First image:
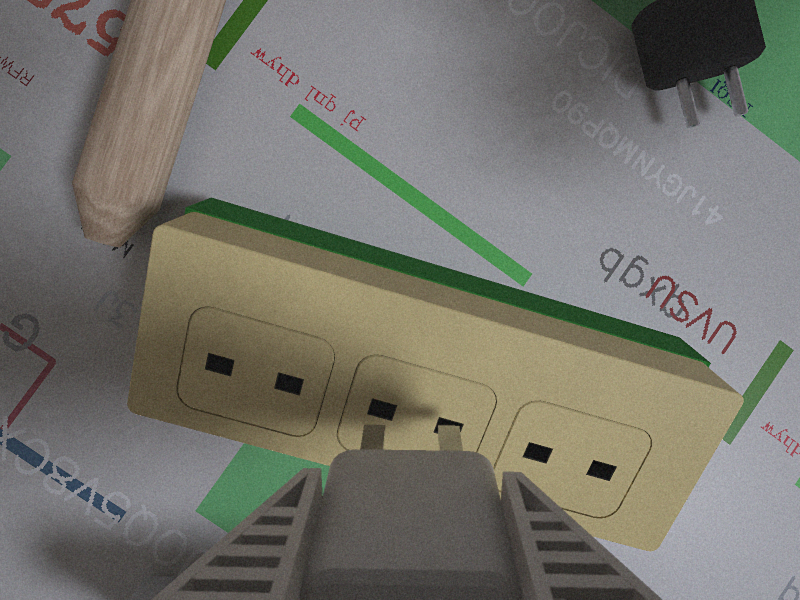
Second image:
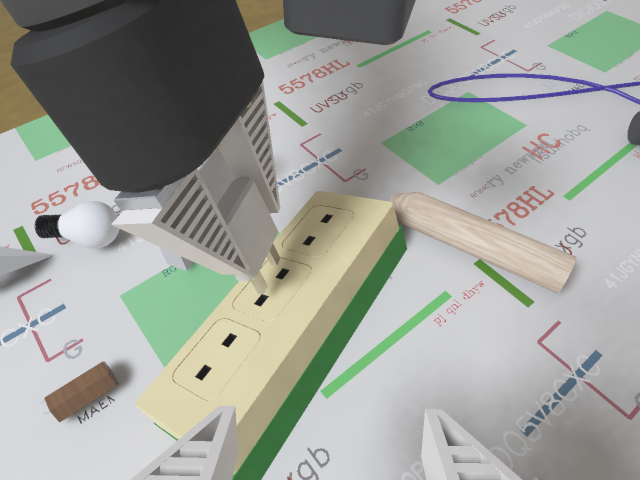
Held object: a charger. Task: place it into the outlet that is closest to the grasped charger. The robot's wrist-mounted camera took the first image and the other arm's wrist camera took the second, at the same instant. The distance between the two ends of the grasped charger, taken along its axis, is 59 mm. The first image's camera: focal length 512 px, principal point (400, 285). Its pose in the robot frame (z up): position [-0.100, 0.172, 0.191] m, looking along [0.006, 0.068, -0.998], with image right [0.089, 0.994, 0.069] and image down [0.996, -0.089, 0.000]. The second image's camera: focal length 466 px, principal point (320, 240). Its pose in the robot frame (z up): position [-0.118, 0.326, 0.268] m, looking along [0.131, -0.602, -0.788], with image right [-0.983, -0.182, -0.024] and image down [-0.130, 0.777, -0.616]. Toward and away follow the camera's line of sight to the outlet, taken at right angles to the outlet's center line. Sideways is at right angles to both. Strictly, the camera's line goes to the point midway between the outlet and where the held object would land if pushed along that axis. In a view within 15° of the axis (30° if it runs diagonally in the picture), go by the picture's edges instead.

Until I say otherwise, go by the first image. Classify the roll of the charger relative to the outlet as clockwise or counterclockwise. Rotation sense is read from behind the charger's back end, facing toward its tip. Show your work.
Across its tip, its midline runs from (364, 429) to (458, 430)
Matched to the outlet, that would run from (366, 417) to (456, 442)
So it's rolled about 17° counterclockwise
=> counterclockwise
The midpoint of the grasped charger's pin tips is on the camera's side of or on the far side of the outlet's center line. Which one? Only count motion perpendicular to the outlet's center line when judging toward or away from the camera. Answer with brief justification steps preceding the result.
The first image: tip at (411, 430), outlet at (415, 419)
The second image: tip at (270, 275), outlet at (272, 286)
Let g be the gap along the axis, d the offset away from the first image's camera, and s the offset to the right in the first image
s ≈ -1.2 mm
In the first image it looks 3.2 mm out along the axis: 0.54 g + 0.84 d + 0.01 s = 3.2
In the second image it looks 2.0 mm across the axis (right is positive): -0.75 d - 0.66 s = 2.0
Solving: g = 8.5 mm, d = -1.6 mm
=> camera's side
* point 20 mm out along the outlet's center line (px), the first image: (415, 458)
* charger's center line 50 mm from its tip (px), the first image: (410, 568)
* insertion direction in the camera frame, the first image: [0.03, -0.31, 0.95]
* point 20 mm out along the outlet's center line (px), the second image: (259, 264)
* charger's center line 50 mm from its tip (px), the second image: (235, 212)
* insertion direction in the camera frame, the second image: [0.29, 0.71, 0.64]
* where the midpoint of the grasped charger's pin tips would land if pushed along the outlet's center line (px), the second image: (275, 285)
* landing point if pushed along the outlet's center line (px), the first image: (411, 414)
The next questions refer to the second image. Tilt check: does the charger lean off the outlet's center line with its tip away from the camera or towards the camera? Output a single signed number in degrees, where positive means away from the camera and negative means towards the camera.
0
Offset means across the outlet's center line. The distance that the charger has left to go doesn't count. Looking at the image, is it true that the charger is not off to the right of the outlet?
No
